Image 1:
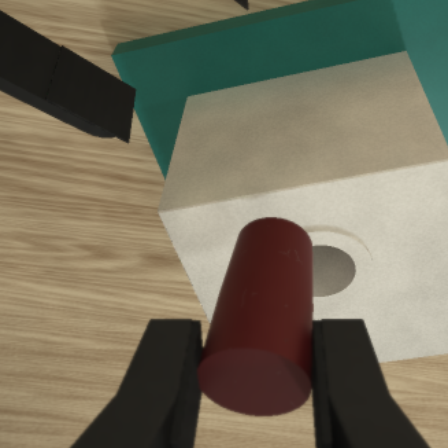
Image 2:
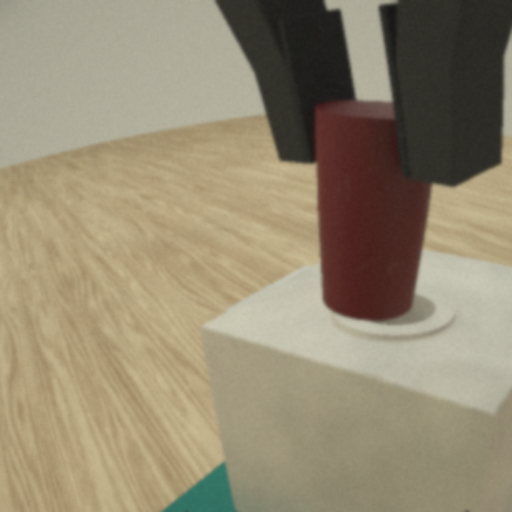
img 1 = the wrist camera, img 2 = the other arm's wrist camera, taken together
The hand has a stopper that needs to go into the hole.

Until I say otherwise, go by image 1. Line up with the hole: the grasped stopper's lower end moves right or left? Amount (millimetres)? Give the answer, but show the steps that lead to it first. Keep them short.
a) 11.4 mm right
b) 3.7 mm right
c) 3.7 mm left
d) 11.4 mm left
Tip at (274, 246), hole at (319, 272)
Gap along the axis ≈ 13.1 mm
Pushed straight in, it lands at (274, 212)
Its miss has a component of 41.6 px left
Scale that way ≈ 3.64 px/mm
Offset = 41.6 / 3.64 = 11.4 mm
Answer: a
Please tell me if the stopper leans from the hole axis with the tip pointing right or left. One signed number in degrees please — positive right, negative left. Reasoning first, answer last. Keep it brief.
Tip at (274, 246)
30 mm back along its center line: (259, 347)
If it were straight, that would be at (274, 348)
The difference has a component of 15.1 px left
At about 4.94 px/mm, that's 15.1 / 4.94 = 3.1 mm
Its rear end leans asin(3.1 / 30) = 6° that way, so its tip points right
Answer: +6
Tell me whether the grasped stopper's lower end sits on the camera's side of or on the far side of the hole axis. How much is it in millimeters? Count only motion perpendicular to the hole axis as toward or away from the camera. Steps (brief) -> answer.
Image 1: tip at (274, 246), hole at (319, 272)
Image 2: tip at (367, 298), hole at (394, 307)
Let g be the gap along the axis, d the offset away from image 1's camera, and s the offset to the right in image 1
s ≈ -11.4 mm
In image 1 it looks -7.0 mm out along the axis: 0.72 g + 0.7 d + 0.03 s = -7.0
In image 2 it looks -5.4 mm across the axis (right is positive): 0.62 d - 0.78 s = -5.4
Solving: g = 13.2 mm, d = -23.1 mm
Answer: Camera's side, 23.1 mm
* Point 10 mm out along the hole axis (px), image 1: (321, 298)
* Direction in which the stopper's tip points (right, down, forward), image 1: [0.10, -0.62, 0.78]
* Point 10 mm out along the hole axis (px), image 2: (394, 269)
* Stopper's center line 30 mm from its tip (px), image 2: (376, 153)
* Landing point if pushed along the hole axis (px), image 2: (368, 355)
